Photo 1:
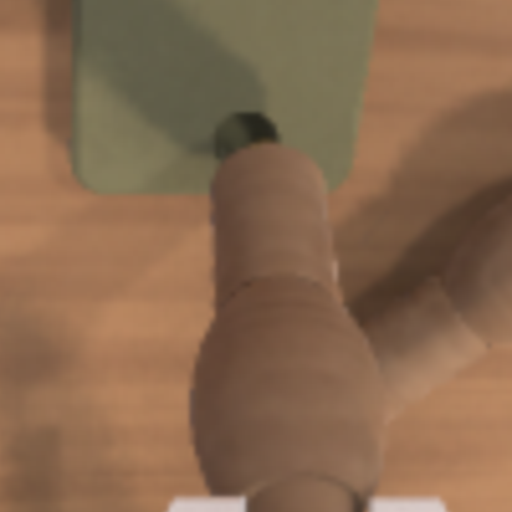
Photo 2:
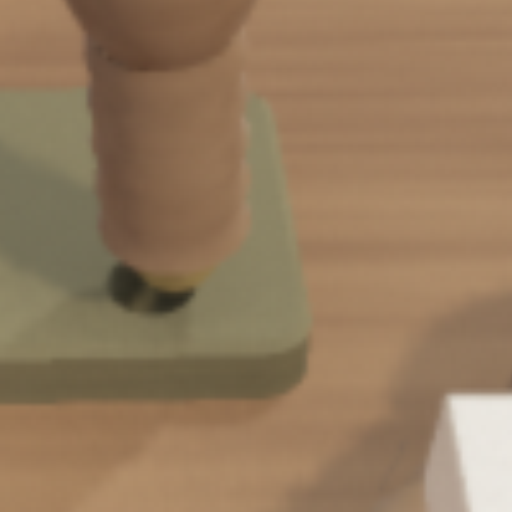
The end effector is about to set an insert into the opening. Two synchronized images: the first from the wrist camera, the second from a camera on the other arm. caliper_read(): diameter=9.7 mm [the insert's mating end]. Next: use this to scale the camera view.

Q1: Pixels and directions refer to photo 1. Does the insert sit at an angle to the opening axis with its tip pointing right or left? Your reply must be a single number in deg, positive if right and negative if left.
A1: 5

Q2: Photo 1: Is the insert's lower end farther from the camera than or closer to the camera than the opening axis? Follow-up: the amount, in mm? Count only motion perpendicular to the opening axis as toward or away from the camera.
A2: farther, 2.2 mm

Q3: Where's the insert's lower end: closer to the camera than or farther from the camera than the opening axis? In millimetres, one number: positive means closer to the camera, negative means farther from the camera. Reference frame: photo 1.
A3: -2.2

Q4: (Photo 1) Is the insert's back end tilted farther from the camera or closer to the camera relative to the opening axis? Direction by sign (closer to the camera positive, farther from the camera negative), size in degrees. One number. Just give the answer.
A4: -3

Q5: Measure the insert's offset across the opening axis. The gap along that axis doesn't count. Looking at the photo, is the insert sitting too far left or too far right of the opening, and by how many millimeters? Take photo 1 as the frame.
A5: Too far right, 2.0 mm

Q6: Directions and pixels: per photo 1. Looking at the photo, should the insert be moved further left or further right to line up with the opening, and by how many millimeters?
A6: Further left, 2.0 mm
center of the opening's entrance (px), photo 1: [245, 141]
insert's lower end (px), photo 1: [264, 164]
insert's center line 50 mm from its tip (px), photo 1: [287, 409]
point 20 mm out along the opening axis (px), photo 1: [262, 213]
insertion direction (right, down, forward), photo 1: [-0.16, -0.64, 0.75]
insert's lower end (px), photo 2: [175, 263]
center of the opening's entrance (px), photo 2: [150, 284]
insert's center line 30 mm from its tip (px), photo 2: [165, 56]
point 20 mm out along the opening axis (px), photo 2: [155, 144]
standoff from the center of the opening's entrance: 4.4 mm
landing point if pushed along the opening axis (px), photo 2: [174, 292]
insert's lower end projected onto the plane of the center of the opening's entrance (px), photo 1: [261, 149]
